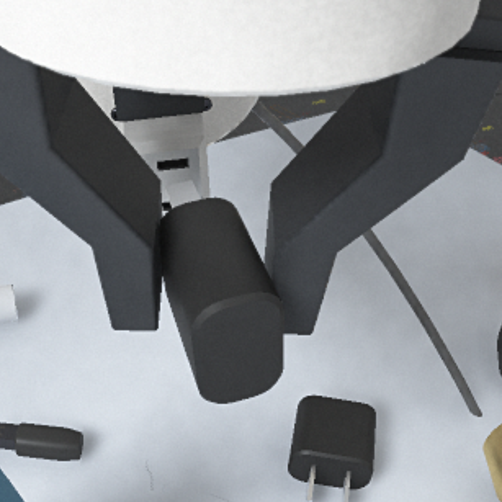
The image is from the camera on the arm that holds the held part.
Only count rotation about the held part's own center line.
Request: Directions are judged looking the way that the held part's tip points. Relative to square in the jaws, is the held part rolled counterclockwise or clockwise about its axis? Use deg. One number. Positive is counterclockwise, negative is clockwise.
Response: +5

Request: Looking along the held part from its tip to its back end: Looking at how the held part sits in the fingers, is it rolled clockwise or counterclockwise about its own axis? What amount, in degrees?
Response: Clockwise, 5°
